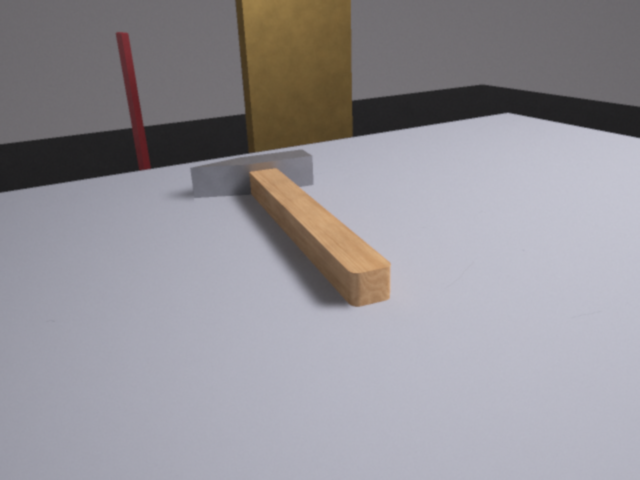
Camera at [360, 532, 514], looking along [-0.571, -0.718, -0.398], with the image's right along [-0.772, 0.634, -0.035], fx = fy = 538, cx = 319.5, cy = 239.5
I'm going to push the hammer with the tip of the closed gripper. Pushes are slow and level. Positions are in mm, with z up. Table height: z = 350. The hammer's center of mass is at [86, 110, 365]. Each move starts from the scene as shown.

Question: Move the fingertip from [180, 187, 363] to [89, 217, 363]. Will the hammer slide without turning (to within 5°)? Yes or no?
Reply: No

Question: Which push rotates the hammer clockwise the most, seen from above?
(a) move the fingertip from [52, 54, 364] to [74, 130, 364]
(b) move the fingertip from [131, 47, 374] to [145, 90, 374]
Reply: (a)

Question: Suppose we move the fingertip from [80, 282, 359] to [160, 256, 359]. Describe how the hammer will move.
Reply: It slides, and turns clockwise by about 20° (seen from above).

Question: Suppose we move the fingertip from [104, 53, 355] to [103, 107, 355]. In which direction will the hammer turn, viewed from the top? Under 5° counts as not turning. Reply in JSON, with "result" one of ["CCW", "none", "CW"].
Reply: {"result": "CCW"}

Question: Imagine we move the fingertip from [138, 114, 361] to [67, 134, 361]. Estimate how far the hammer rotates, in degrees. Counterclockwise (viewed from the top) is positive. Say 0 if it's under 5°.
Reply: 32

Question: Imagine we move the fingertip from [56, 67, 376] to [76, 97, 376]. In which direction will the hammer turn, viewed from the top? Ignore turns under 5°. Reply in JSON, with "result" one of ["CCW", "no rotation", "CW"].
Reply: {"result": "no rotation"}

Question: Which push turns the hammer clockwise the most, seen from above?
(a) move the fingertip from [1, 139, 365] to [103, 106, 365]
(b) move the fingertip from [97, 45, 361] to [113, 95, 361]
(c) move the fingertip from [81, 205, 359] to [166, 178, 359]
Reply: (c)
